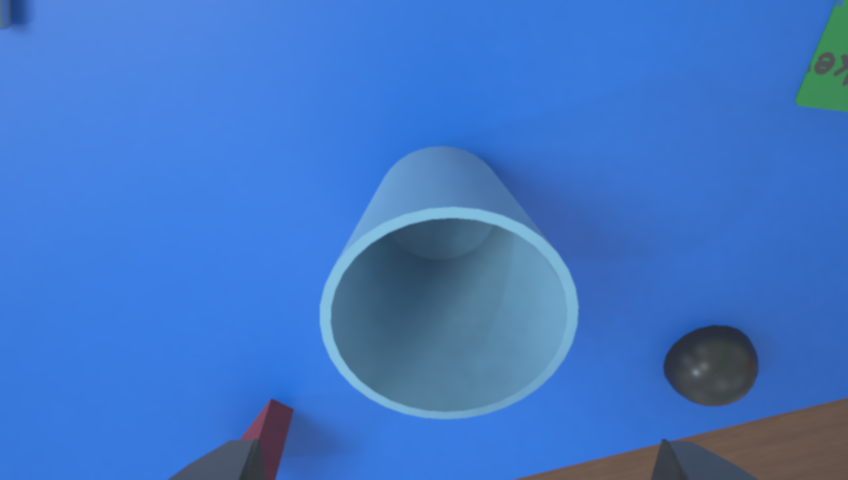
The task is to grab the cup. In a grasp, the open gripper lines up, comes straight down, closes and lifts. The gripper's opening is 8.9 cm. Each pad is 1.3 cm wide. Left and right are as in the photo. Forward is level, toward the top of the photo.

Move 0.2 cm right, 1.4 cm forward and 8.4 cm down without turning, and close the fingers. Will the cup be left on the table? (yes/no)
no

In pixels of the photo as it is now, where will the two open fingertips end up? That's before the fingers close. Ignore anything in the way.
(320, 233) and (580, 235)
